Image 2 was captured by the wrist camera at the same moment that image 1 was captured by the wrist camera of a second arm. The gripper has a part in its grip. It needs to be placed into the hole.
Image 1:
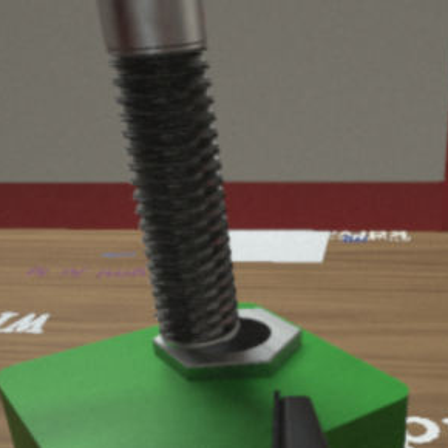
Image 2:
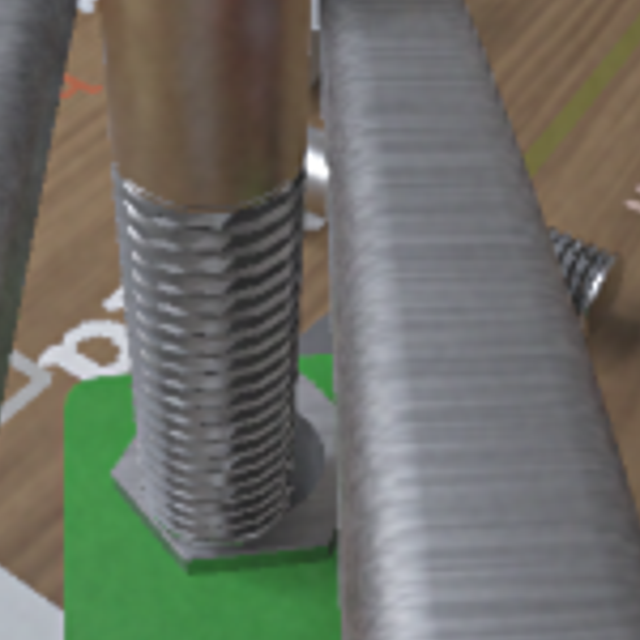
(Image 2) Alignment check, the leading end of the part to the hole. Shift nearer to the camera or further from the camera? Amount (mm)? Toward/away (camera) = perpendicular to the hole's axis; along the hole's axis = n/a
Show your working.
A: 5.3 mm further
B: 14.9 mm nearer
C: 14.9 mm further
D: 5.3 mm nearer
Image 2: tip at (218, 487), hole at (245, 458)
Image 1: tip at (200, 331), hole at (227, 334)
Let g be the gap along the axis, d the offset away from image 2's camera, and s the offset to the right in image 2
s ≈ -3.9 mm
In image 2 it looks -3.7 mm out along the axis: 0.61 g + 0.79 d + 0.01 s = -3.7
In image 1 it looks 1.2 mm out along the axis: 0.91 g + 0.19 d - 0.36 s = 1.2
Solving: g = 0.9 mm, d = -5.3 mm
Answer: A
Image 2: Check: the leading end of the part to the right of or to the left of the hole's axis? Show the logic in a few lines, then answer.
Tip at (218, 487), hole at (245, 458)
Gap along the axis ≈ 0.9 mm
Pushed straight in, it lands at (218, 491)
Its miss has a component of 29.5 px to the left
Scale that way ≈ 7.55 px/mm
Offset = 29.5 / 7.55 = 3.9 mm
Answer: left
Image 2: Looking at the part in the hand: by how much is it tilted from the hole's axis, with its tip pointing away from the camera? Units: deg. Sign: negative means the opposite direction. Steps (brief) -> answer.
If it were straight, the part would be seen about 37° from end-on
It's seen about 33° from end-on
Its top leans 37 - 33 = 4° nearer to the camera, so its tip points further from the camera
Answer: 4
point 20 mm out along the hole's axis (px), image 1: (220, 254)
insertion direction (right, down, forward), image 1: [0.03, 0.89, 0.46]
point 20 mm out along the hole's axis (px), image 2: (237, 361)
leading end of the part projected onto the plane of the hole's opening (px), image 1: (200, 334)
